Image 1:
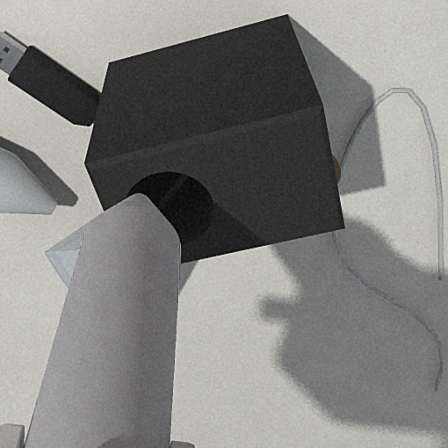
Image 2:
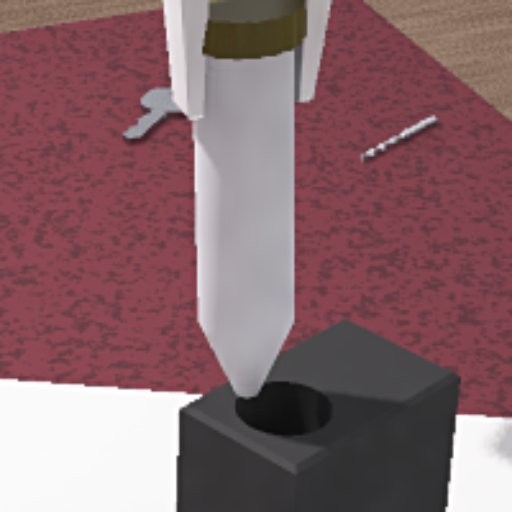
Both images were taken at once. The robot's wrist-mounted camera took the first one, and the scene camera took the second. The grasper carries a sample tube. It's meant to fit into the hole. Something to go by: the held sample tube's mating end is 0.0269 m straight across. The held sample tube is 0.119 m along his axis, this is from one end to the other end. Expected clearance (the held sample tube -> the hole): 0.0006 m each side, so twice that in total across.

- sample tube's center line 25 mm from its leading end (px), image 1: (131, 250)
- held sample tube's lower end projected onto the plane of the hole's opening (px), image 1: (140, 194)
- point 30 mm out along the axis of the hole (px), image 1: (166, 271)
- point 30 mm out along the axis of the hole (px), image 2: (289, 318)
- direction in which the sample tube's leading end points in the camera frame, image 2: [0.05, 0.88, 0.47]
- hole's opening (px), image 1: (169, 210)
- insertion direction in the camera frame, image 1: [0.01, -0.56, 0.83]

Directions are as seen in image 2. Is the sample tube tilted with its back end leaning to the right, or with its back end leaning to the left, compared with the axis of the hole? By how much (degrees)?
2.9 deg left

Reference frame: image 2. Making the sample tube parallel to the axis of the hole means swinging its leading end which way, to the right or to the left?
left

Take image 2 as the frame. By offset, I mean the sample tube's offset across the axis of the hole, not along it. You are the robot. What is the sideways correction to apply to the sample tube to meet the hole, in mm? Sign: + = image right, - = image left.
+10.7 mm

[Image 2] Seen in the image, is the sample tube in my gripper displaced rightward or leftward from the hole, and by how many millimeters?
Leftward, 10.7 mm
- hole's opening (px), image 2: (284, 408)
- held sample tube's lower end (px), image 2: (247, 391)

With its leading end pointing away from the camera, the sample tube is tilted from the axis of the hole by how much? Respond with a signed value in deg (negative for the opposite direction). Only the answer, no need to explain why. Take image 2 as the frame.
-1.5
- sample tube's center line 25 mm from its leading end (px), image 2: (246, 315)
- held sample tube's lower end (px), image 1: (139, 202)
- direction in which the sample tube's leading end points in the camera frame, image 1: [0.04, -0.52, 0.86]
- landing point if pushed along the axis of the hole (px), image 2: (246, 405)
